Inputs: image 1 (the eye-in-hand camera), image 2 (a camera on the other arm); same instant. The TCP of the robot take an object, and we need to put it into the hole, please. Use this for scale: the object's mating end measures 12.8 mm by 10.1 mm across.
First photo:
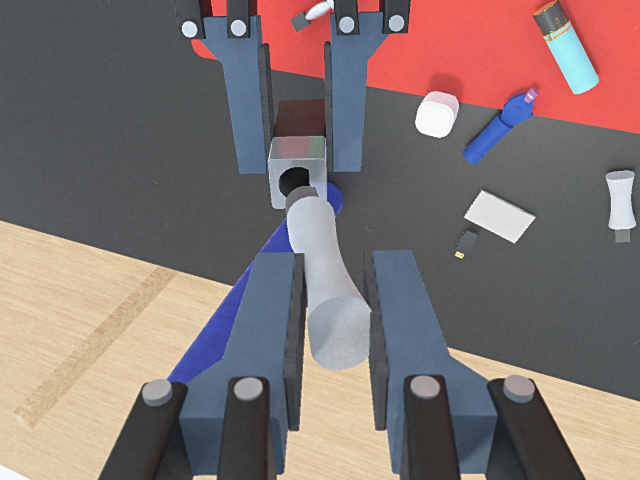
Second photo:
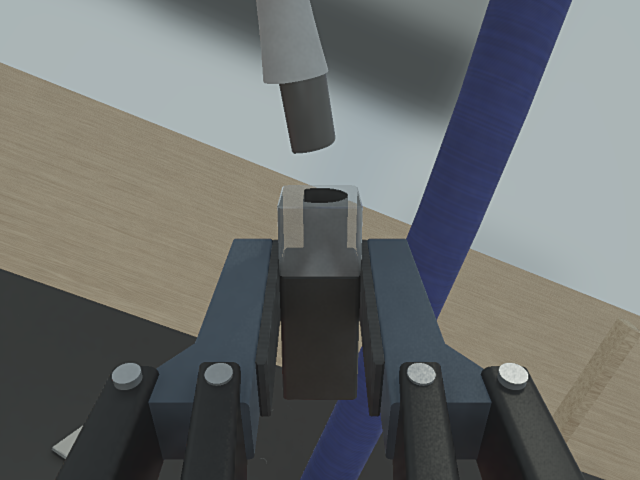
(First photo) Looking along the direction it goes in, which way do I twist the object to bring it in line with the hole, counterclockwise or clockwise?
Twist it 3.4° clockwise.
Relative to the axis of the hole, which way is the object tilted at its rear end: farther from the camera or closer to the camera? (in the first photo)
closer
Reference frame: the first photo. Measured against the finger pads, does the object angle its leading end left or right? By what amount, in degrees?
9.1° left
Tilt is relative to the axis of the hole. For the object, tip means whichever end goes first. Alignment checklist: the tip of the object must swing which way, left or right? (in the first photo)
right
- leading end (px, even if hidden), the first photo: (305, 204)
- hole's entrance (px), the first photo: (298, 184)
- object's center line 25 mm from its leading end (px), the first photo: (316, 244)
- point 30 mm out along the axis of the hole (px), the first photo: (293, 238)
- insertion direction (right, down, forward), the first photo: [0.01, -0.59, 0.80]
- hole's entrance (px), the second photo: (319, 195)
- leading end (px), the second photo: (307, 144)
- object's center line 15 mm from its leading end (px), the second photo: (295, 76)
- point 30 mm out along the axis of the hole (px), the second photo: (319, 58)
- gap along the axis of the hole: 1.17 cm
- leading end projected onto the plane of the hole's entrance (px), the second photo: (308, 194)
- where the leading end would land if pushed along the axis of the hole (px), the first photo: (306, 184)
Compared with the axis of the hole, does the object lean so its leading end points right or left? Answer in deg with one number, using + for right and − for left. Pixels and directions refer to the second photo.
9.2
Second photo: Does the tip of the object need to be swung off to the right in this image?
No.
